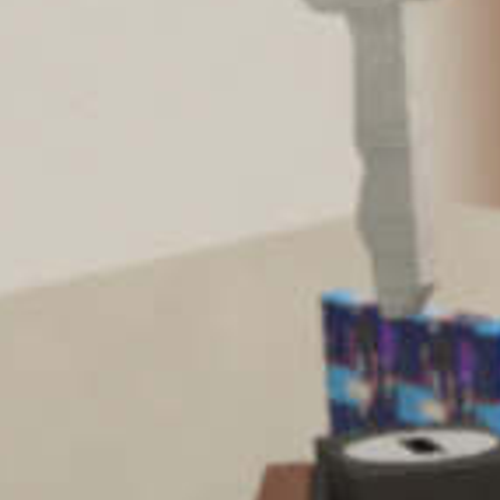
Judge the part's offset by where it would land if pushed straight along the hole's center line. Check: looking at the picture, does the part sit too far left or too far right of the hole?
Too far left
